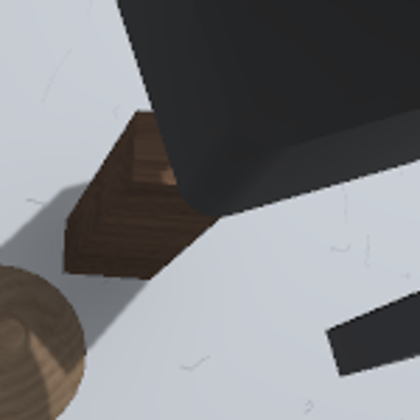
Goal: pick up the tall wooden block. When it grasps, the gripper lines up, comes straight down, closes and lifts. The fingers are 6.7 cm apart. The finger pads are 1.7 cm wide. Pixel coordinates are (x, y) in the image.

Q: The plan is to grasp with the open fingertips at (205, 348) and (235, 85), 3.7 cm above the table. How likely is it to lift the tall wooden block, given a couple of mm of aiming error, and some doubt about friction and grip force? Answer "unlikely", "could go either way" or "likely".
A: could go either way
